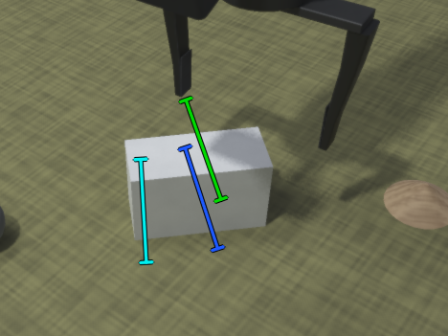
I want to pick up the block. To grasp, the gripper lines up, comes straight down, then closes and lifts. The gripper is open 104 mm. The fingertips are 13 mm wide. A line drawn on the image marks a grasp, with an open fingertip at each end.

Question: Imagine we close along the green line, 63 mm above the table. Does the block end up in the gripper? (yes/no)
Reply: no
